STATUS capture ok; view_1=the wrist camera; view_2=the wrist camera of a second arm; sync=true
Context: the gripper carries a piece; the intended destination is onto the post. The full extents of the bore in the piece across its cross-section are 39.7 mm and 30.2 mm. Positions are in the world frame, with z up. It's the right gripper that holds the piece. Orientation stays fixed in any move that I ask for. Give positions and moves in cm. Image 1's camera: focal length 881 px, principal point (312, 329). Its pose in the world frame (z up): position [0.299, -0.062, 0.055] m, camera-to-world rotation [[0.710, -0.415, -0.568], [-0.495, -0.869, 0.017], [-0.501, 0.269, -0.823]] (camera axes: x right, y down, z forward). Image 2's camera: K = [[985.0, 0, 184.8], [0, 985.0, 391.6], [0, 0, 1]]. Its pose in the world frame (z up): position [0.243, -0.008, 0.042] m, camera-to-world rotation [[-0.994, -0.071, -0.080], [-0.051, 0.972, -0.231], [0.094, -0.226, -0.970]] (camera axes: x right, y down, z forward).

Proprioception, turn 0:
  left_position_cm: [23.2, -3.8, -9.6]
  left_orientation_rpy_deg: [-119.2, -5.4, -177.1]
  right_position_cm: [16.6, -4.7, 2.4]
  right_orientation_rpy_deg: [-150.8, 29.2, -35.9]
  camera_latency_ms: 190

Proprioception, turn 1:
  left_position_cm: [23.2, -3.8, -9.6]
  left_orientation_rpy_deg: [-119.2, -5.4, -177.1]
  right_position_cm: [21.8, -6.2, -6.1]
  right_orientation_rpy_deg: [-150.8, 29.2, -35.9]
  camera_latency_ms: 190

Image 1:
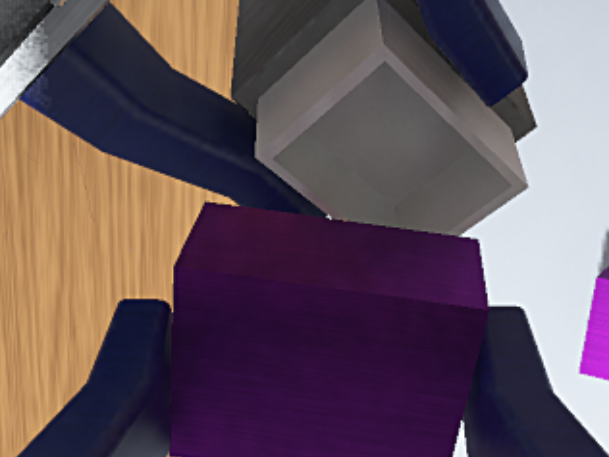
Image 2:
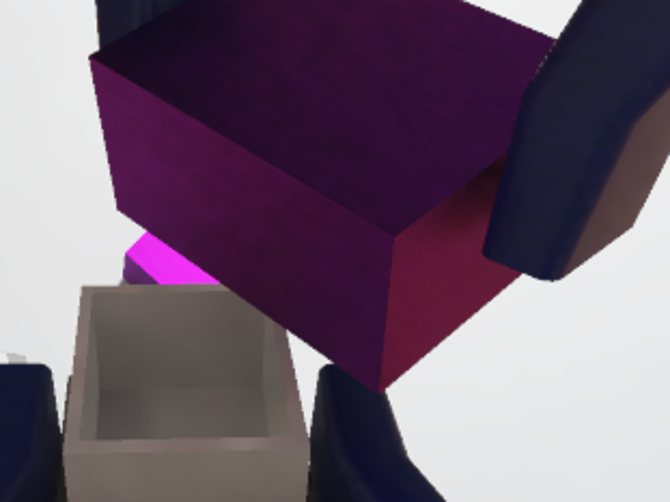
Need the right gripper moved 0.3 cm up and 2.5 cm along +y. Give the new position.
[21.8, -3.7, -5.8]
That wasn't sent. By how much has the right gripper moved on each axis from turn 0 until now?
[5.2, -1.5, -8.5]
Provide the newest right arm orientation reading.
[-150.8, 29.2, -35.9]
